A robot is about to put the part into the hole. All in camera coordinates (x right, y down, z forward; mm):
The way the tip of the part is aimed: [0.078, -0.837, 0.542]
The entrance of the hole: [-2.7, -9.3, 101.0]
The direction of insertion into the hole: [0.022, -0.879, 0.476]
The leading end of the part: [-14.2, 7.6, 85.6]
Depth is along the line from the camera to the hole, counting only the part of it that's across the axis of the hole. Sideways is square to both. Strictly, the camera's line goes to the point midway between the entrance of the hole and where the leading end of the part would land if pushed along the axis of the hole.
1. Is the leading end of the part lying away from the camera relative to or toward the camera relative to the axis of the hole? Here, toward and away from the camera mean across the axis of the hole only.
toward
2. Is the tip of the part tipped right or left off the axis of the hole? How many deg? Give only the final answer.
right, 4°
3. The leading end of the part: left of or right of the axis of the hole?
left
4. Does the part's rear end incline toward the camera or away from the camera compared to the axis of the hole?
toward
